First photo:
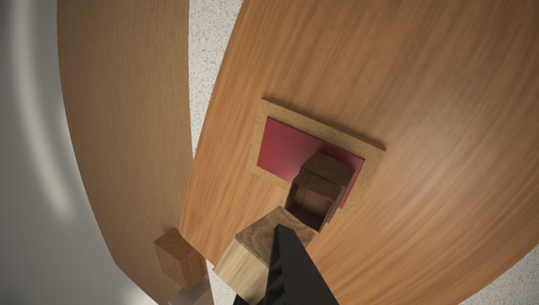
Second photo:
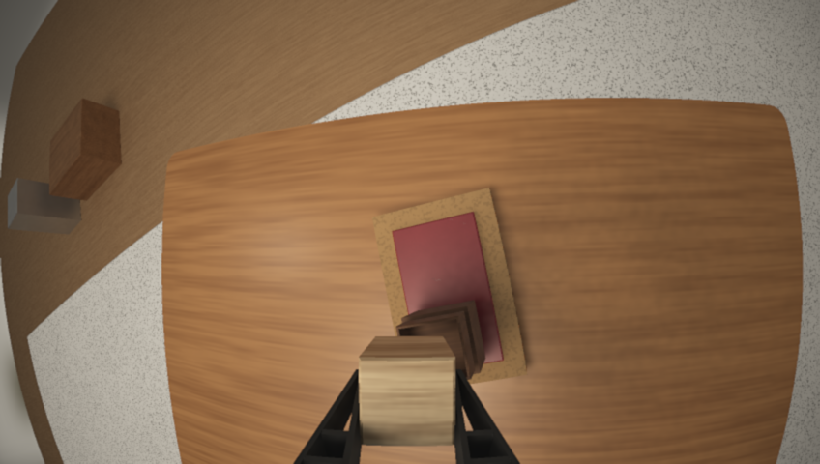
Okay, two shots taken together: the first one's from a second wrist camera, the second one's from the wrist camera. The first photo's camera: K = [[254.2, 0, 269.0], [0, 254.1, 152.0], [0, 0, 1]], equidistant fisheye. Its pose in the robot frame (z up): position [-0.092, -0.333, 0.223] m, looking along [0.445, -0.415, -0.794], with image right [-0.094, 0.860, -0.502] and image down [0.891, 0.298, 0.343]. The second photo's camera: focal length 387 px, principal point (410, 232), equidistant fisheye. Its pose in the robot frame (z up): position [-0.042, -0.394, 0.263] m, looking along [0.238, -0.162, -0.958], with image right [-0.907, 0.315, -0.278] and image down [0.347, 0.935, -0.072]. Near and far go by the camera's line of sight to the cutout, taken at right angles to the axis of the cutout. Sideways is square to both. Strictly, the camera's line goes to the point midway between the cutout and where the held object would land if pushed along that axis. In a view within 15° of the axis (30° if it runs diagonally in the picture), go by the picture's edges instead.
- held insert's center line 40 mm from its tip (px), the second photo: (407, 397)
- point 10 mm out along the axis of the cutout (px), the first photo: (300, 216)
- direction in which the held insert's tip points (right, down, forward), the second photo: [0.01, 0.15, 0.99]
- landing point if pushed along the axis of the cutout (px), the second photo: (425, 353)
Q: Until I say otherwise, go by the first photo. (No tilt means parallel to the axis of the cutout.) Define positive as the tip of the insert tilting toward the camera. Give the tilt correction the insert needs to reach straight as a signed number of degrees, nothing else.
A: 16
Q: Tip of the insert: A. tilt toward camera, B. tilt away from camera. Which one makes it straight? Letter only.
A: A
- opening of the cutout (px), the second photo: (432, 353)
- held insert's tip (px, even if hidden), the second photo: (409, 368)
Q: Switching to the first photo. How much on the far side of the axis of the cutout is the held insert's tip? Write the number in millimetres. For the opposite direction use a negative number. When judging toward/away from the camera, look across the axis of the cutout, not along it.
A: 3.2
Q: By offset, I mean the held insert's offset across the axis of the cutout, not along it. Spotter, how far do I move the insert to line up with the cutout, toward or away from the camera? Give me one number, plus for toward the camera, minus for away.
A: +3.2 mm
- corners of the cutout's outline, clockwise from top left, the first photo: (293, 182), (332, 201), (318, 231), (283, 212)
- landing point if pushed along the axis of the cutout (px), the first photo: (304, 211)
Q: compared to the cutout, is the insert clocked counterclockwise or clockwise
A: clockwise
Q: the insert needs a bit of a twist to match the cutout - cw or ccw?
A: ccw
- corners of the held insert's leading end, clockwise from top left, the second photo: (377, 338), (440, 337), (440, 397), (378, 398)
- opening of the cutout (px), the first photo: (306, 207)
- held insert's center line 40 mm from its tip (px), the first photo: (250, 267)
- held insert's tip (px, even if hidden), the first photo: (286, 234)
